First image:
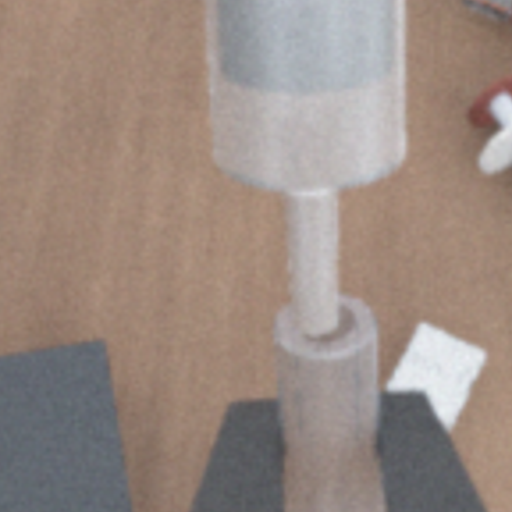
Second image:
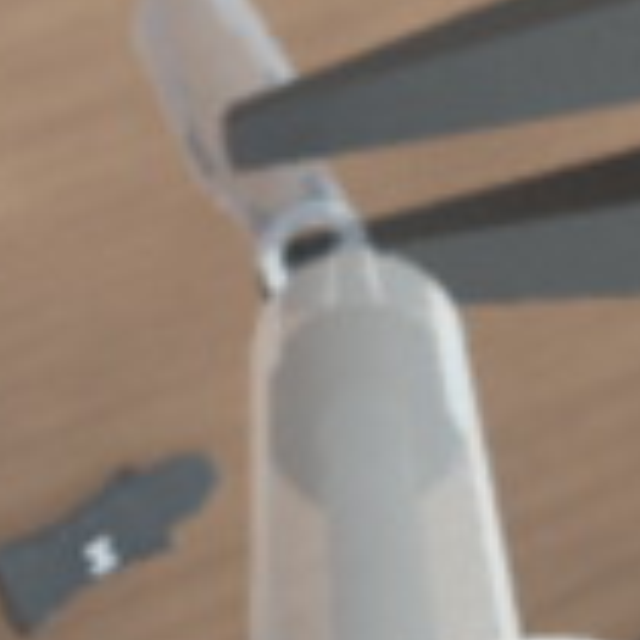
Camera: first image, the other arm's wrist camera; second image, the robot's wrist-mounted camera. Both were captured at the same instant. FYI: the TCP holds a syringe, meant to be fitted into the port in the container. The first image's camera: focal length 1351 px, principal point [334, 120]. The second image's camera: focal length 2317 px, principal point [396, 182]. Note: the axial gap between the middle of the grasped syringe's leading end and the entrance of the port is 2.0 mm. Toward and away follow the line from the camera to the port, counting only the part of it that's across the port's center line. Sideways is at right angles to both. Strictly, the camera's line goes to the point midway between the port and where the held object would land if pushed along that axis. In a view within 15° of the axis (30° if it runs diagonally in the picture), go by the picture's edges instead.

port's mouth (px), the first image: [324, 321]
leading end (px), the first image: [314, 324]
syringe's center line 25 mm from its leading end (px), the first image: [307, 71]
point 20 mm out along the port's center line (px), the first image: [317, 144]
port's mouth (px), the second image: [314, 256]
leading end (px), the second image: [350, 266]
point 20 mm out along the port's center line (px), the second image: [359, 343]
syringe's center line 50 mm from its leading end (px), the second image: [375, 546]
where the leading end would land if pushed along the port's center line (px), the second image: [346, 258]
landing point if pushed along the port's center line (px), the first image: [315, 341]
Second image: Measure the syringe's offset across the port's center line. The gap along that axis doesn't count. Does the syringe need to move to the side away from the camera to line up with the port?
No
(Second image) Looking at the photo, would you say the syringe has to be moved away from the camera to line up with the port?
No
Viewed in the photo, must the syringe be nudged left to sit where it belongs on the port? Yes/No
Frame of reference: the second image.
Yes
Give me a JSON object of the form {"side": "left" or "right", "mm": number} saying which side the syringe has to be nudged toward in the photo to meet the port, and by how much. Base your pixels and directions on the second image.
{"side": "left", "mm": 2}
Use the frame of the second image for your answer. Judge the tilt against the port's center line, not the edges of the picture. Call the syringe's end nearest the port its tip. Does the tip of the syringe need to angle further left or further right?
Further left
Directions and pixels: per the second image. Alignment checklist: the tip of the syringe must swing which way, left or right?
left
